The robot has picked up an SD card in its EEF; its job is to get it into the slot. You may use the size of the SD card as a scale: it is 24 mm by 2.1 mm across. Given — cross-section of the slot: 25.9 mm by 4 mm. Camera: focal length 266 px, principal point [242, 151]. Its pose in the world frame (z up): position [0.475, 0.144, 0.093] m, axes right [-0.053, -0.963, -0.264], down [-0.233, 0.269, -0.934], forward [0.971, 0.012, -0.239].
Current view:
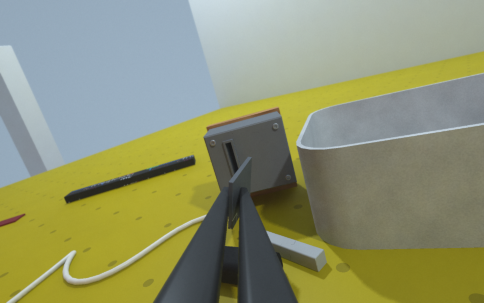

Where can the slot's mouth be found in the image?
[233, 160]

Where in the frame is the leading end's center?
[249, 177]

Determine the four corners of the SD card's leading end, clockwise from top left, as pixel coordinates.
[248, 156], [251, 157], [250, 196], [246, 195]

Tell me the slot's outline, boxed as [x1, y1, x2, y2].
[225, 142, 240, 178]

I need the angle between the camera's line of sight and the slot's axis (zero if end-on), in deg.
17°

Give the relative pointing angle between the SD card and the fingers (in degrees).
17°

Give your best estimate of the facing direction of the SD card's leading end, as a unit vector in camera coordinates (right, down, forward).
[0.29, -0.32, 0.90]

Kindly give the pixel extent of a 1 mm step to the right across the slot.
1.4

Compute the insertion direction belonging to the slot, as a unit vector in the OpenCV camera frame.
[0.03, -0.25, 0.97]

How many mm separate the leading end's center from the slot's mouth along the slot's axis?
37.8 mm

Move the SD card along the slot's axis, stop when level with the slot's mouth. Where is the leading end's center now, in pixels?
[249, 158]

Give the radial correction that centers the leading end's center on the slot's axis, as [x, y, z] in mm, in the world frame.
[0.9, 11.2, 1.2]

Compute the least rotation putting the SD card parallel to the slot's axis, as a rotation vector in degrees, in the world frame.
[0, 1, 16]

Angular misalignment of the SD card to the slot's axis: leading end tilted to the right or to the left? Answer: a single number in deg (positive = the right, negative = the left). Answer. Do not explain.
15

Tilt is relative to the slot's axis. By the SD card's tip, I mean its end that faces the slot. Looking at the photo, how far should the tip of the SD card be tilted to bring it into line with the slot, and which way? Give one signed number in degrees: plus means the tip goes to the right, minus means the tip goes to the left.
-15°

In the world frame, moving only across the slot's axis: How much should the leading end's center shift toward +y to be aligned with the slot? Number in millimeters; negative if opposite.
11.2

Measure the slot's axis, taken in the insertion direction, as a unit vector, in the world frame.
[1.00, -0.08, 0.00]

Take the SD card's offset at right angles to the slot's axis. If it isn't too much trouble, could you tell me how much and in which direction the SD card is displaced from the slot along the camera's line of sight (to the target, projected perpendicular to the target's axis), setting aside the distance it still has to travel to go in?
2.9 mm toward the camera

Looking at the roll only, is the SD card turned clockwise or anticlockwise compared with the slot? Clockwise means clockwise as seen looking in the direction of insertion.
clockwise

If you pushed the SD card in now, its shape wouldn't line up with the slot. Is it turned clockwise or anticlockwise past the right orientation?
It's turned clockwise past it.

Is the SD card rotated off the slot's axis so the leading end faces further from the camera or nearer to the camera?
nearer

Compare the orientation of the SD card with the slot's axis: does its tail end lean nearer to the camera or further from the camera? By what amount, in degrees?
further, 6°

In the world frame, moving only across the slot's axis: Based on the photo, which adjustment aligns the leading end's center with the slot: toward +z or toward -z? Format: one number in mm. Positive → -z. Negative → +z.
-1.2

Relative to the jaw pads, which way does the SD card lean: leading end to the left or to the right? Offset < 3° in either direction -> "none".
right

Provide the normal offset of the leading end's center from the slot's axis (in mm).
11.3 mm
